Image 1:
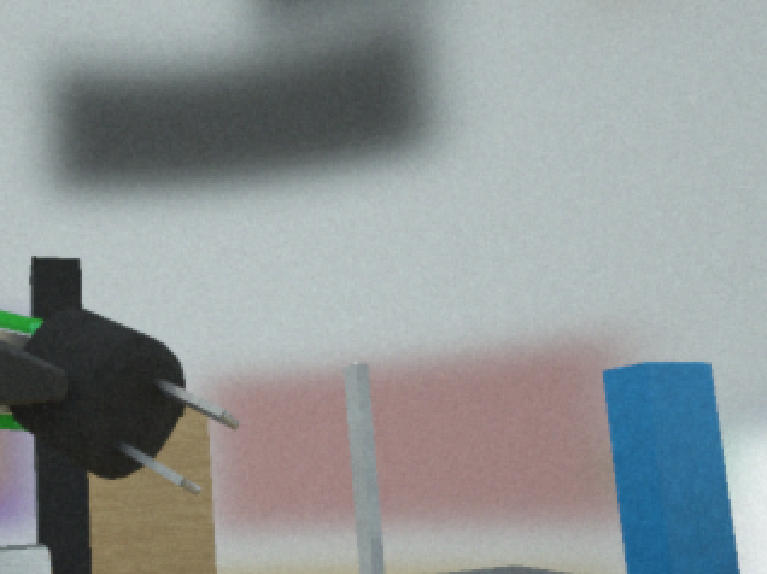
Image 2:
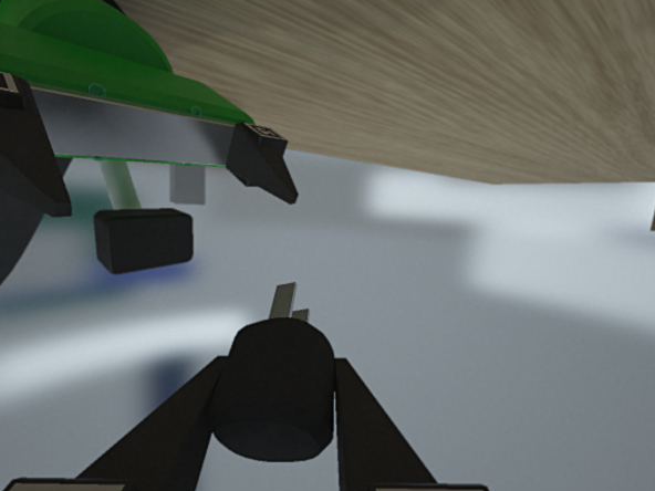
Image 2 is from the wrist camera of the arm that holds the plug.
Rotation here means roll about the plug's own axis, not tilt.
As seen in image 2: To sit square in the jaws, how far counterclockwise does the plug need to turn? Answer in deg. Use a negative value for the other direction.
-19

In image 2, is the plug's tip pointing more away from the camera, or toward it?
Away
